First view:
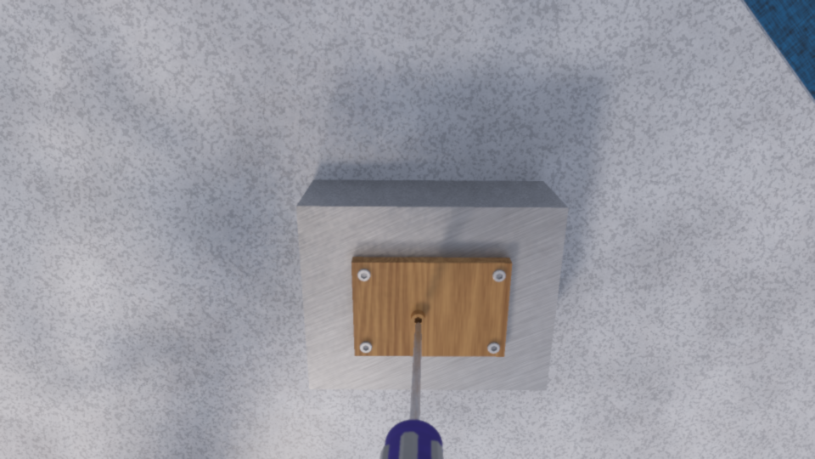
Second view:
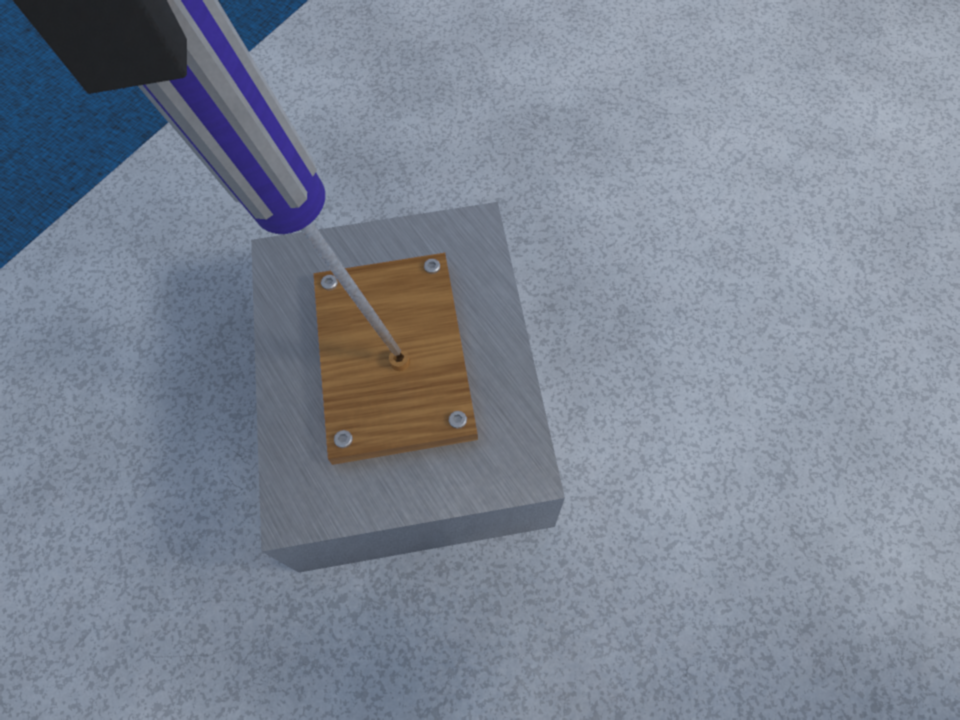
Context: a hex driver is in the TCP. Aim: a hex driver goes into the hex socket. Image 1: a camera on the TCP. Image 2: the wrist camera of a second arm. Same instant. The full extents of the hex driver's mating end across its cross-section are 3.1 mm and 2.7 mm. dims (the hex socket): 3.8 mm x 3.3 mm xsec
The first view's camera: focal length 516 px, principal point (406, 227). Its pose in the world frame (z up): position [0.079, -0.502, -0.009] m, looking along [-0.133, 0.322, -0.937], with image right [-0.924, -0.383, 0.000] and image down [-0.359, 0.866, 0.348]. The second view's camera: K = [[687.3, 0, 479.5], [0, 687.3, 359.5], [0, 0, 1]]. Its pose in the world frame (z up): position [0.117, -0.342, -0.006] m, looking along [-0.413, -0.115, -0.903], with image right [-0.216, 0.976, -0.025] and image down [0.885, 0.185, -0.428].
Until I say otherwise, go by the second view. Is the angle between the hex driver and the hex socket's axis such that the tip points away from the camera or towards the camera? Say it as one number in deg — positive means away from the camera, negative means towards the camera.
1
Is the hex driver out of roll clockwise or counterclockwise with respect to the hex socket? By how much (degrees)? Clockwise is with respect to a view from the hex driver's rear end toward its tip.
Hard to tell from this view: probably between 18 degrees clockwise and 10 degrees counterclockwise. I'd look again from closer, or from another side.
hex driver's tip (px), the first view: (418, 325)
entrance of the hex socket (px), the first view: (418, 320)
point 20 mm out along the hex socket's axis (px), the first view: (419, 345)
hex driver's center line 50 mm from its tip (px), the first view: (416, 383)
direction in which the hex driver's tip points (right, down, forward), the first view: [0.04, -0.21, 0.98]
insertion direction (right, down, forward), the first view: [0.00, -0.35, 0.94]
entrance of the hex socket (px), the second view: (398, 357)
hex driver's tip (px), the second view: (396, 351)
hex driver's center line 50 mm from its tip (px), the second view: (343, 277)
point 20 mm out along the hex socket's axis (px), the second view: (389, 328)
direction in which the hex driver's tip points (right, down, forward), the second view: [0.16, 0.37, 0.92]
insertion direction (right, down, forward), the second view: [0.03, 0.43, 0.90]
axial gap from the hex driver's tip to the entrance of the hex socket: 4.2 mm
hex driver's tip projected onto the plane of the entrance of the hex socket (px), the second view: (398, 357)
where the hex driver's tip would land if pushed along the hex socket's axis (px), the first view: (418, 320)
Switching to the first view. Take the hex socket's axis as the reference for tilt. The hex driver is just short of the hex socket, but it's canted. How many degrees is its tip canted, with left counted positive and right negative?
-2°
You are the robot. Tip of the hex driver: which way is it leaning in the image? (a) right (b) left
a
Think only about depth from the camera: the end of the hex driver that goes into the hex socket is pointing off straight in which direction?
Away from the camera
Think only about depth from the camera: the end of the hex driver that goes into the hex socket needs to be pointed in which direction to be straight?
Toward the camera
